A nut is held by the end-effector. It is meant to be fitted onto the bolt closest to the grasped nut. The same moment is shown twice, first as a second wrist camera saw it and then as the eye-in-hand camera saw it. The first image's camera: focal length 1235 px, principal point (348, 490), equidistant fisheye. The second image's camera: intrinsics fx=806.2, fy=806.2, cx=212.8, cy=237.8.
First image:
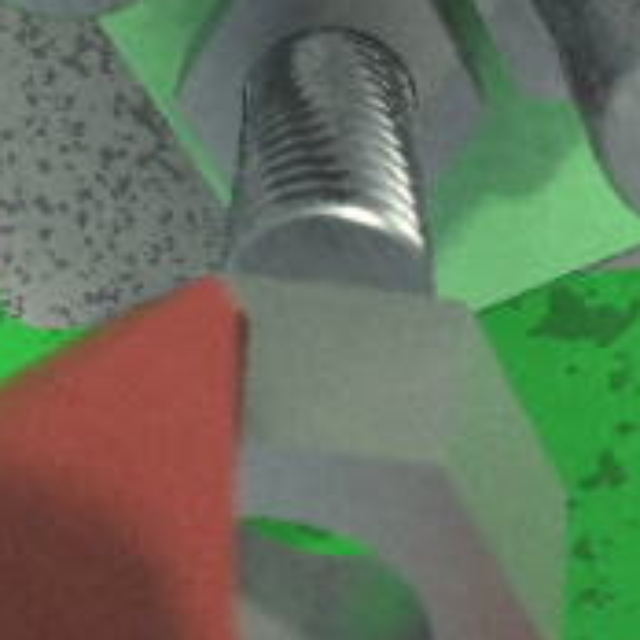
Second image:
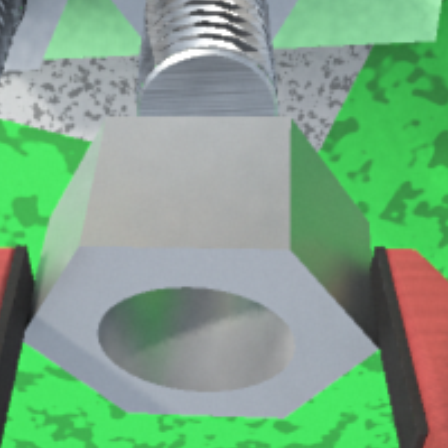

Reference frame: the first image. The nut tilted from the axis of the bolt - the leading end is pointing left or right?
right
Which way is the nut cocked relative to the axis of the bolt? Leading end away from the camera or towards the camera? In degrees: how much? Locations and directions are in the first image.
0°
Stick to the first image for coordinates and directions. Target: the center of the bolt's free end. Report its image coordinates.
(325, 302)
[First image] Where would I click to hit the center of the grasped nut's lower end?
(323, 460)
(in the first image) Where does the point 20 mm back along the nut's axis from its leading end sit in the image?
(281, 626)
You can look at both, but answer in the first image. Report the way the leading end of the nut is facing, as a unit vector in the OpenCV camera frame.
[0.15, -0.67, 0.73]
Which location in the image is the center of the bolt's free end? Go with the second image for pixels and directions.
(207, 114)
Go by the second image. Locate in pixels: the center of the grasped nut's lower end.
(207, 218)
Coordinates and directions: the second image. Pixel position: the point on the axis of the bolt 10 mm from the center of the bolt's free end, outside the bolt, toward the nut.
(207, 151)
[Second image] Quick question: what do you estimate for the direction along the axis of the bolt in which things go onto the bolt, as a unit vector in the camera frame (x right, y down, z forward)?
[-0.01, -0.68, 0.73]
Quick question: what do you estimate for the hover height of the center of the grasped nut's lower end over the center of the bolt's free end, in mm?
25.4 mm
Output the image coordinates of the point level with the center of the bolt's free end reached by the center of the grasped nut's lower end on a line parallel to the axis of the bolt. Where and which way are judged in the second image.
(206, 113)
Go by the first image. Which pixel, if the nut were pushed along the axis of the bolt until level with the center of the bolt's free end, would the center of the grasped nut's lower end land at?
(326, 301)
